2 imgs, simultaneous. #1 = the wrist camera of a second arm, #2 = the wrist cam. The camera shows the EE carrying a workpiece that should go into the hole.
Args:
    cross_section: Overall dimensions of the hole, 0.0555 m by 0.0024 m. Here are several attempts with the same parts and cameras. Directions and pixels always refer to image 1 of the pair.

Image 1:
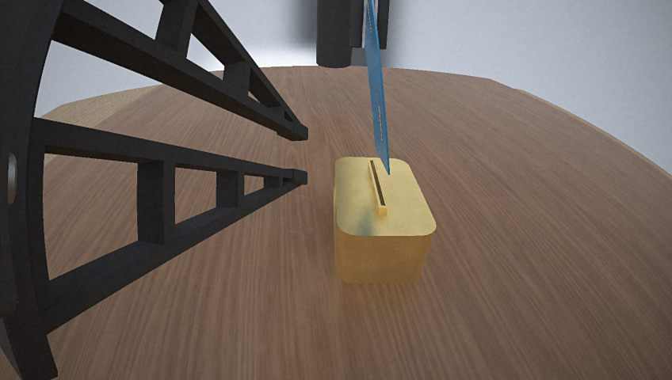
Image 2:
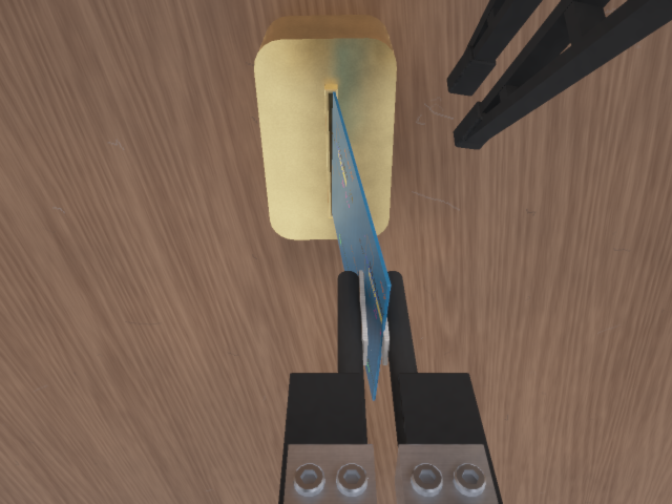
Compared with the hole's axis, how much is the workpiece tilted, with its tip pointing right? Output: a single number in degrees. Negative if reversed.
+10.3

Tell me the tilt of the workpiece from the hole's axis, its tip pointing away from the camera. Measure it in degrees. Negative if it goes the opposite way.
-8.7

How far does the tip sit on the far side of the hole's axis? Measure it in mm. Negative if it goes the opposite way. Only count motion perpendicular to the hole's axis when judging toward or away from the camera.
-10.1

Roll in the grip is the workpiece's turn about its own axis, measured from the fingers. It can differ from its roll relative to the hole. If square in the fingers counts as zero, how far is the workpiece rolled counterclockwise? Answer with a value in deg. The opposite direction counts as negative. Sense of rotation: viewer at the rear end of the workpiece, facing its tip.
-0.8

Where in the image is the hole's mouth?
(376, 180)

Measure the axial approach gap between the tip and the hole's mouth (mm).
19.0

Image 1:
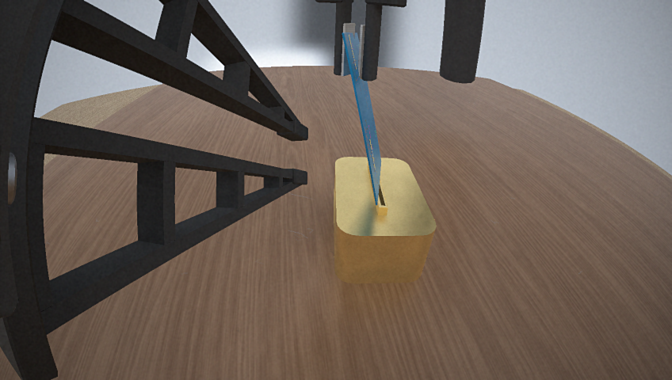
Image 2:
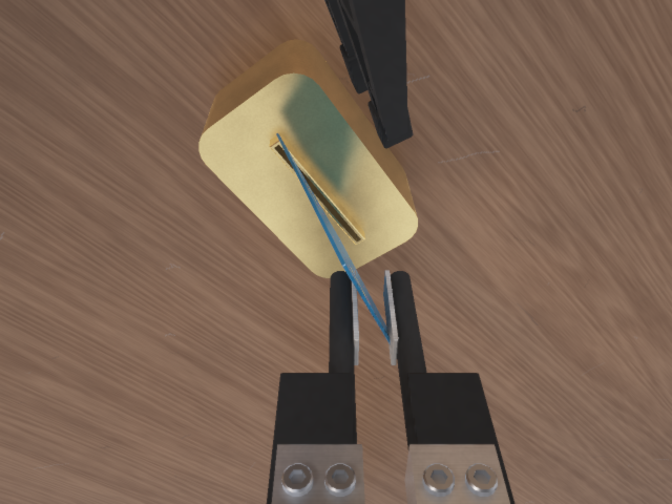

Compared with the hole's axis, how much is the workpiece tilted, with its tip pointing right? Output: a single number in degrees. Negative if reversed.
+14.5

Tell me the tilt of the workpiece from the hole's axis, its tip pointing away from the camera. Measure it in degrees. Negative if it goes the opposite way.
-0.6

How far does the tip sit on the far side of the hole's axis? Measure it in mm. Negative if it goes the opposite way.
-6.3

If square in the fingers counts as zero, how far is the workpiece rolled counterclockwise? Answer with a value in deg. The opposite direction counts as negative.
+25.5

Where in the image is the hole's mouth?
(376, 180)

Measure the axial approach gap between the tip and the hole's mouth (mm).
3.3

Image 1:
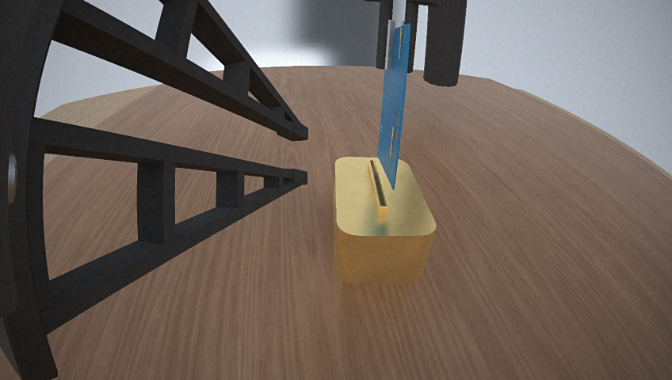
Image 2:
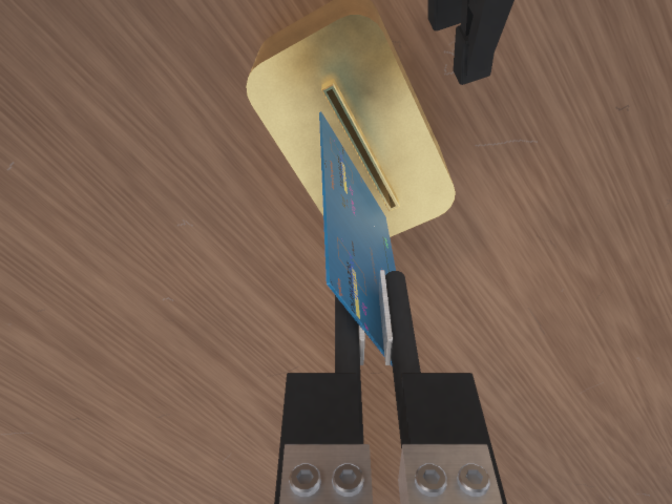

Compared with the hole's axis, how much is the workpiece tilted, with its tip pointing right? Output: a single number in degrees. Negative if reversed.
+0.9

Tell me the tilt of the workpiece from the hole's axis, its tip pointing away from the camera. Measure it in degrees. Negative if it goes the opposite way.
-5.8

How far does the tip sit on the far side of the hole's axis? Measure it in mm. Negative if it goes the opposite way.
+2.8

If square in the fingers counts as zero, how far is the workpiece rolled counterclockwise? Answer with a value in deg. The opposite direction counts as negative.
+28.4

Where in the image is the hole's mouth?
(376, 180)

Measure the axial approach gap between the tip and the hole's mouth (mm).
5.6

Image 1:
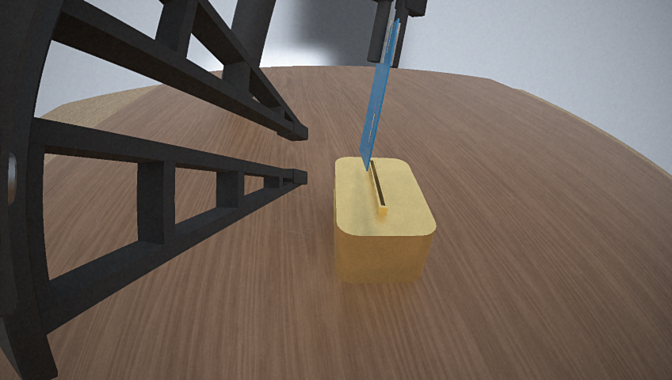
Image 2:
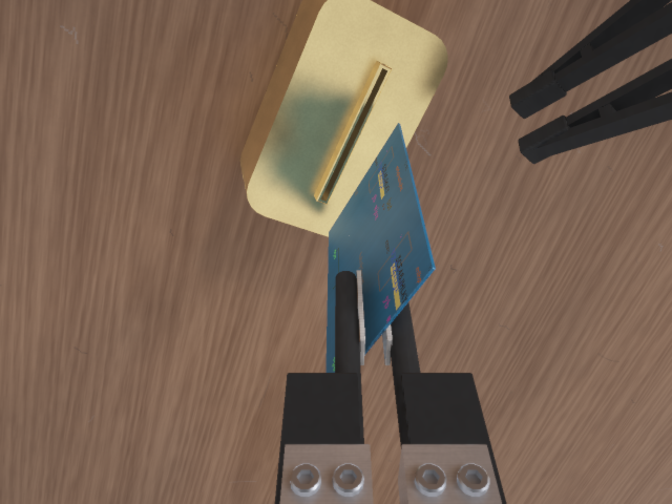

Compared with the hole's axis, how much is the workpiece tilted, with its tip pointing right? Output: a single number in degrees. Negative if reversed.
-6.8

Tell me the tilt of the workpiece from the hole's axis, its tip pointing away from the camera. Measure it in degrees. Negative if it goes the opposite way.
-12.8

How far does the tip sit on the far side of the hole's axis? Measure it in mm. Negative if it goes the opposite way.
+11.2

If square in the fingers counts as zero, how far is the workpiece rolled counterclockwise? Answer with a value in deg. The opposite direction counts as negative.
-28.2

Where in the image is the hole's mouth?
(376, 180)

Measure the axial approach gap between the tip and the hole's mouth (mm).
7.8

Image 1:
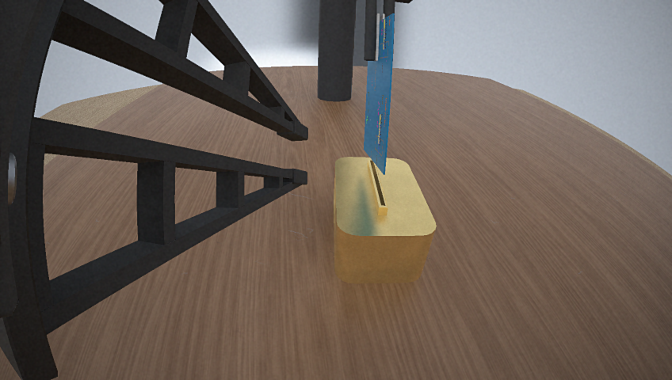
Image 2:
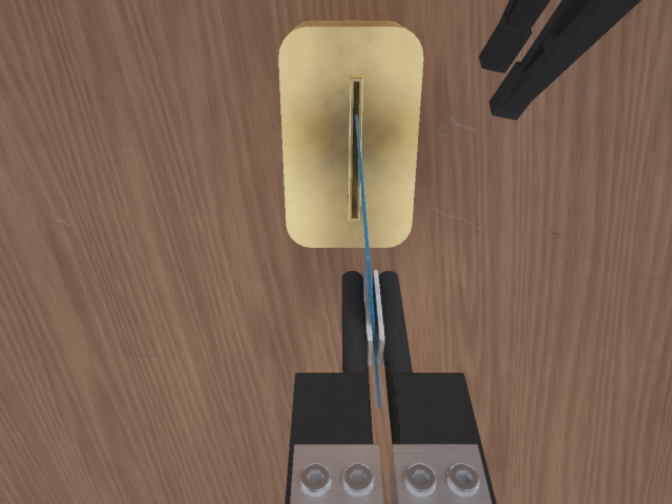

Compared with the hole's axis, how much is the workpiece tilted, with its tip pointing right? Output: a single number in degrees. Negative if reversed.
+1.9

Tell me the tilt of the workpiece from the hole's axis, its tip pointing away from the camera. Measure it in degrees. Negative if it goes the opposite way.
-9.2

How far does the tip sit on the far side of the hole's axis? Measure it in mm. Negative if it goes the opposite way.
+7.7

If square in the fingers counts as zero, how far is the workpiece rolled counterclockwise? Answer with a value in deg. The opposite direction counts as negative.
+5.6

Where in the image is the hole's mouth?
(376, 180)

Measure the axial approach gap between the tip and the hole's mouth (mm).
9.3

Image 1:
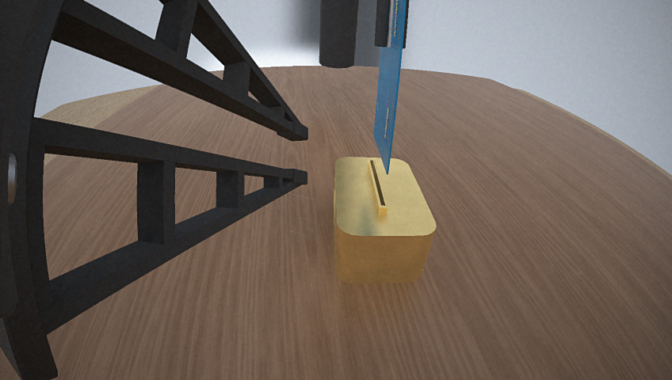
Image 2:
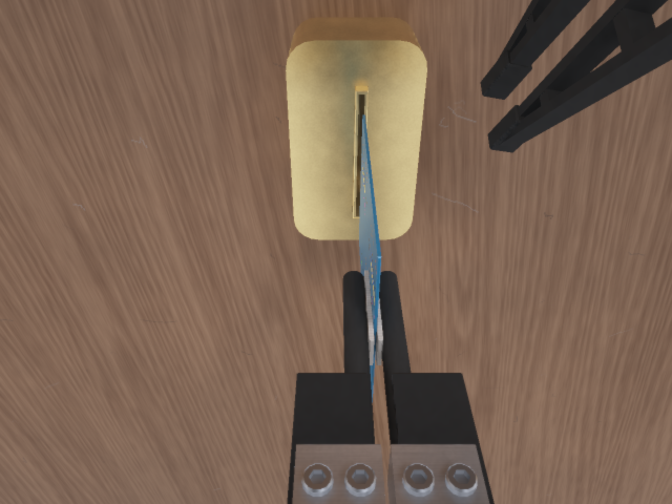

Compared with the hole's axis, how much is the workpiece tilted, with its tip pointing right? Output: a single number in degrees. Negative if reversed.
0.0

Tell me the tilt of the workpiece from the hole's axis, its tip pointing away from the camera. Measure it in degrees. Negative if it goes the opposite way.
0.0

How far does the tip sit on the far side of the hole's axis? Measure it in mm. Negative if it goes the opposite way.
0.0

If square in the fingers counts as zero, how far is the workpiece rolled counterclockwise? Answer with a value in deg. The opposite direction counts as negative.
0.0

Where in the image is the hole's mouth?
(376, 180)

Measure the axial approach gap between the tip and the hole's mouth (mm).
18.7
